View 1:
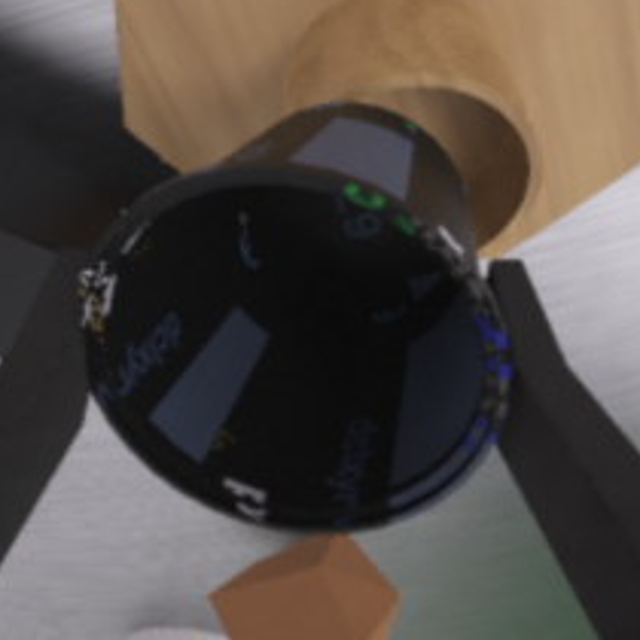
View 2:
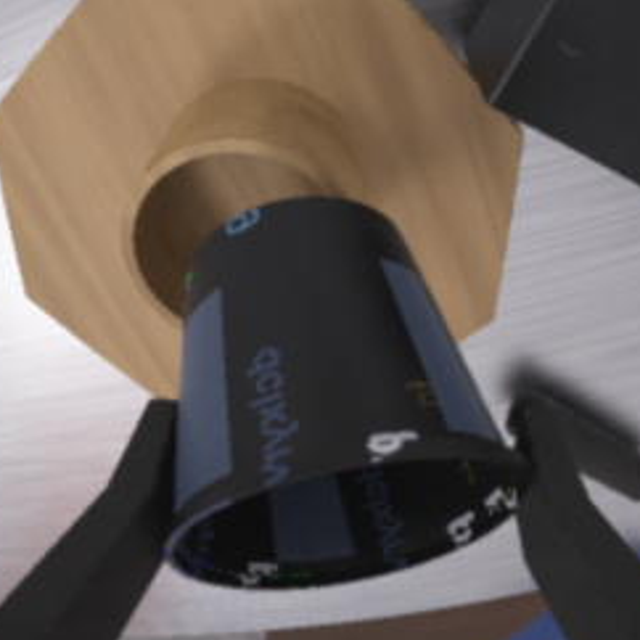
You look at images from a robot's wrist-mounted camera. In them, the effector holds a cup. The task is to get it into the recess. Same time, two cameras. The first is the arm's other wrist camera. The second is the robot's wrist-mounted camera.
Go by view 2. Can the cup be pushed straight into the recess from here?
Not yet. Tilt the cup's back end 15.8 degrees left and 14.0 degrees to the near side, pivoting on its leading end. Shift the cup 10.0 mm left and 2.5 mm to the far side. Then slide it straight in.
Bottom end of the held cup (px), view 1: x=349, y=215
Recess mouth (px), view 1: x=412, y=186
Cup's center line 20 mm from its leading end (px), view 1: x=324, y=275
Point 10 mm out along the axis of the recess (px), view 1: x=419, y=228
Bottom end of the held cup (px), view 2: x=298, y=276
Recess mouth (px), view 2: x=241, y=254
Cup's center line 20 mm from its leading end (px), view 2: x=320, y=383
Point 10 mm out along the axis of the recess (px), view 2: x=232, y=288
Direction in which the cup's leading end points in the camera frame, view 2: [-0.21, -0.71, 0.67]
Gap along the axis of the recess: 6.6 mm
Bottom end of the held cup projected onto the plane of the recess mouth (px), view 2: x=301, y=254
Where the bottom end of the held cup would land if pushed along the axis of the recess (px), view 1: x=348, y=187
